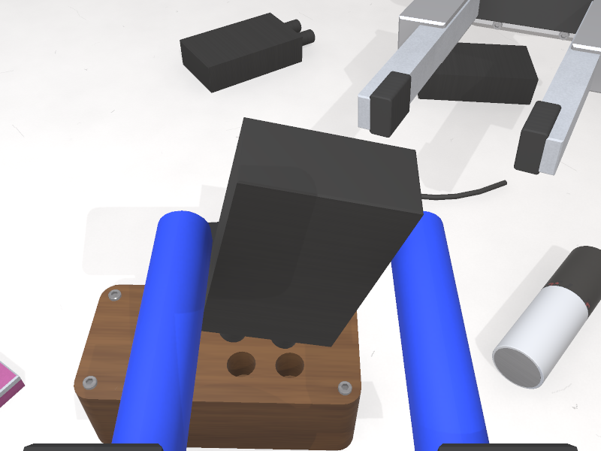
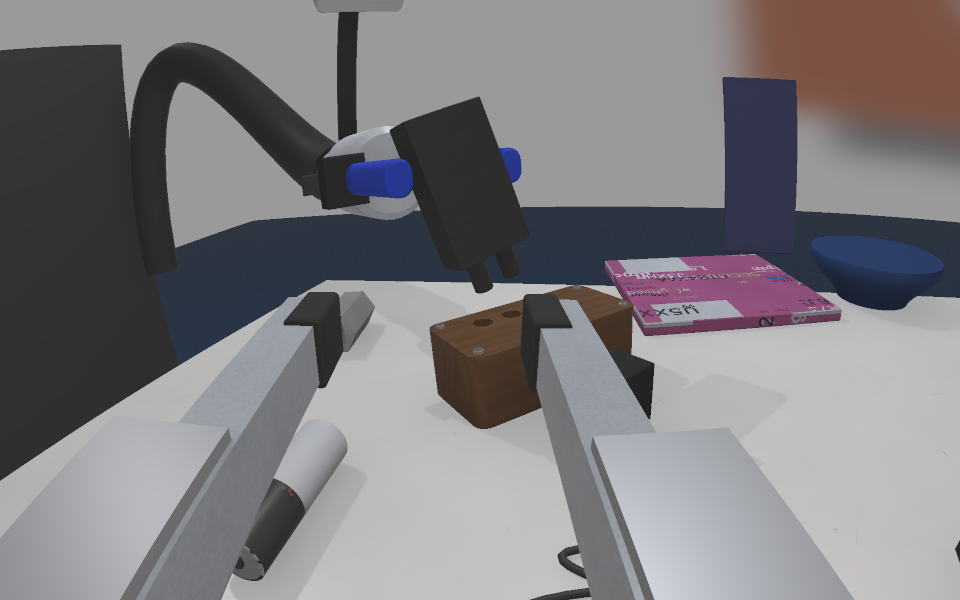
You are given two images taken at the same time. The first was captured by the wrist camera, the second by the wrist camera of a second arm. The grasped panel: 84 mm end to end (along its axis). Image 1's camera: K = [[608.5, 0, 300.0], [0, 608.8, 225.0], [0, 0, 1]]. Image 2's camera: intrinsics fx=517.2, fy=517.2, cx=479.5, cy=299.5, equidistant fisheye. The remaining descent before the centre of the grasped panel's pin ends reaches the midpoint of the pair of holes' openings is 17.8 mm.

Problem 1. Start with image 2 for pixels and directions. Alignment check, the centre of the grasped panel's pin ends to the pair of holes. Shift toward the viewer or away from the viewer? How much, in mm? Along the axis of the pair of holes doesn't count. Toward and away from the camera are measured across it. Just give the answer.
0.5 mm toward
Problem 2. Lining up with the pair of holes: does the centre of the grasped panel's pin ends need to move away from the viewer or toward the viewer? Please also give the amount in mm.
0.5 mm toward
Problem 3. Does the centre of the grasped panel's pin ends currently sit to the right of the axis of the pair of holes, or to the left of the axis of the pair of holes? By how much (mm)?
1.9 mm right
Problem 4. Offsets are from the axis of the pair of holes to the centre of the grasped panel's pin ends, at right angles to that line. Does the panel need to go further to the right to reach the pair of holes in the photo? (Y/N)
N
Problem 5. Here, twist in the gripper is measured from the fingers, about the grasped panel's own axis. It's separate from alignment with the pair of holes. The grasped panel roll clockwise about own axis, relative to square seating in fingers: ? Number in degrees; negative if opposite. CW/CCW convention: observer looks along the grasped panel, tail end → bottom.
1
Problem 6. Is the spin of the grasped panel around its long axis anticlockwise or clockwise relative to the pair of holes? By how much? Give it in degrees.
1° anticlockwise
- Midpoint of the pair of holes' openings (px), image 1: (265,364)
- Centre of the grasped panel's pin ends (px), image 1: (258,333)
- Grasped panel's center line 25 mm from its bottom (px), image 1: (274,296)
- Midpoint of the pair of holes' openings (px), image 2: (497,318)
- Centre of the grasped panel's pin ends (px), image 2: (498,282)
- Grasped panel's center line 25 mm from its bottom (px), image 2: (480,233)
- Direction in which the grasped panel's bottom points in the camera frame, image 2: [0.35, 0.89, 0.30]
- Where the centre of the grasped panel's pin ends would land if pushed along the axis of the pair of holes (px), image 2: (501,317)
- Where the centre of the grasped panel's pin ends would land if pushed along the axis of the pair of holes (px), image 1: (260,363)
